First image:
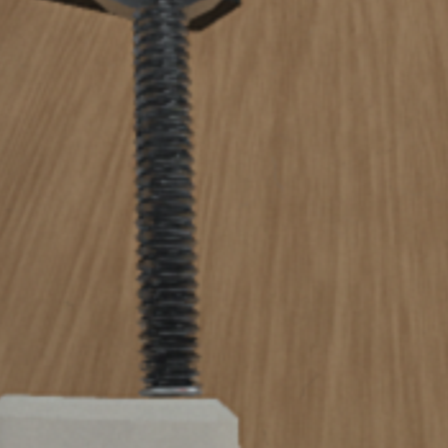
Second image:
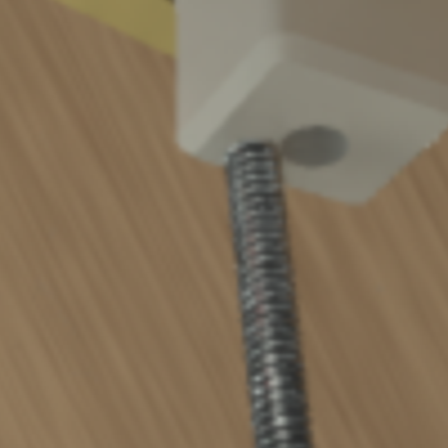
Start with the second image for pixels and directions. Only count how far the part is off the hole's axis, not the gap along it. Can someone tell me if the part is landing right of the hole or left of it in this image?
It's landing left of it.
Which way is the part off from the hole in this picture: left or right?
left
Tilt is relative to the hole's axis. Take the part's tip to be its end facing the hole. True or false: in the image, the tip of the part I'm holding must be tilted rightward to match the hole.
True
